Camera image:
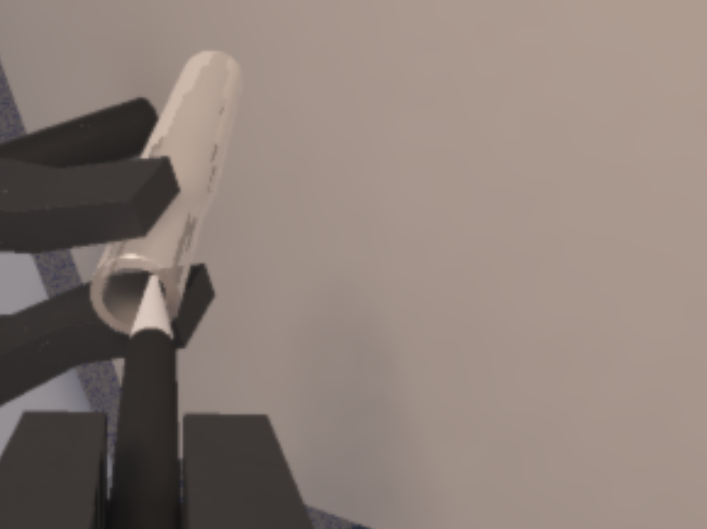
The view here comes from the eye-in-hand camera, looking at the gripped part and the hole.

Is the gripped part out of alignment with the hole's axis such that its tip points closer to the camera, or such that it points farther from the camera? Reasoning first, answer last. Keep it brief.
Tip at (153, 278)
50 mm back along its center line: (149, 382)
If it were straight, that would be at (100, 442)
The difference has a component of 66.2 px closer to the camera
At about 5.68 px/mm, that's 66.2 / 5.68 = 11.7 mm
Its tail end leans asin(11.7 / 50) = 14° that way, so its tip points farther from the camera
Final answer: farther
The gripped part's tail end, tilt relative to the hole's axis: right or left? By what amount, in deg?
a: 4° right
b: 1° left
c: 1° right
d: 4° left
a
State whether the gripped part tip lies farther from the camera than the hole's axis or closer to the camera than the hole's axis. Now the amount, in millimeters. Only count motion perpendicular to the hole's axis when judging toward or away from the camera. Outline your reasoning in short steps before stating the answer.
Tip at (153, 278), hole at (134, 297)
Gap along the axis ≈ 0.8 mm
Pushed straight in, it lands at (154, 276)
Its miss has a component of 26.1 px closer to the camera
Scale that way ≈ 4.58 px/mm
Offset = 26.1 / 4.58 = 5.7 mm
Final answer: closer, 5.7 mm
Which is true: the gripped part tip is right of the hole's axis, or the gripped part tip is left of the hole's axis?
right
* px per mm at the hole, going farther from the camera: 4.5
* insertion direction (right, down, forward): [0.15, -0.53, 0.84]
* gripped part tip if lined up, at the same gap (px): (133, 299)
